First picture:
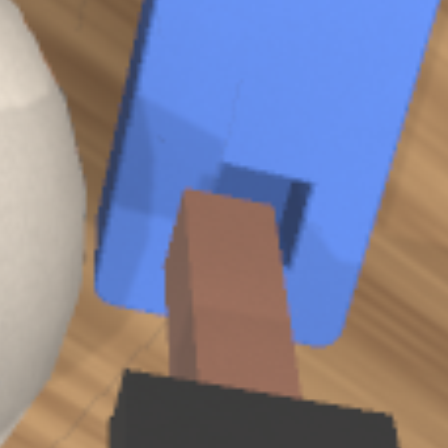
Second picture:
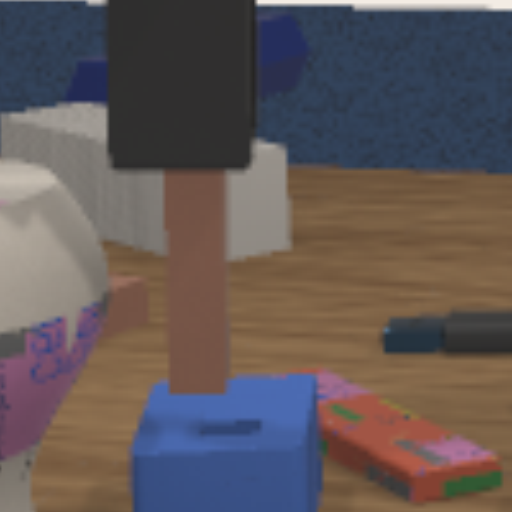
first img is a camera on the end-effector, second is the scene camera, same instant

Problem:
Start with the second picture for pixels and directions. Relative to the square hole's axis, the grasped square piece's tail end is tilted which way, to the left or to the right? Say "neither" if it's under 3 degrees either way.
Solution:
neither

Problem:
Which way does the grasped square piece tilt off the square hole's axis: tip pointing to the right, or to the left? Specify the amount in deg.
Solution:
Left, 2 degrees

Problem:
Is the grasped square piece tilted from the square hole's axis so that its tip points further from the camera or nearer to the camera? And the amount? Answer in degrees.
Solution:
Further, 9 degrees

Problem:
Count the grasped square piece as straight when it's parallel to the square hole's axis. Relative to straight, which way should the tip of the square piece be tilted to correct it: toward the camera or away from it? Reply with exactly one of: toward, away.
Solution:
toward
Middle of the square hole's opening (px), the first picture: (256, 217)
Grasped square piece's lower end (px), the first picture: (218, 235)
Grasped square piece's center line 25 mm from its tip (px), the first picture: (232, 380)
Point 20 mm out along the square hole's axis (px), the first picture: (268, 294)
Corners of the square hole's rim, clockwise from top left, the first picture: (222, 165), (311, 185), (289, 268), (202, 249)
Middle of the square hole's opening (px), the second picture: (230, 426)
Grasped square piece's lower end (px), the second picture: (199, 381)
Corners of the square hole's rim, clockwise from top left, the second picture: (202, 420), (261, 417), (258, 432), (198, 436)
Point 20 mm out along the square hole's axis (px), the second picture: (223, 308)
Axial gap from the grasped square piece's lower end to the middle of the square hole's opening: 8 mm
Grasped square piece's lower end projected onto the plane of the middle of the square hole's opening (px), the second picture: (202, 427)
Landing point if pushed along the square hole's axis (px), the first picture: (215, 207)
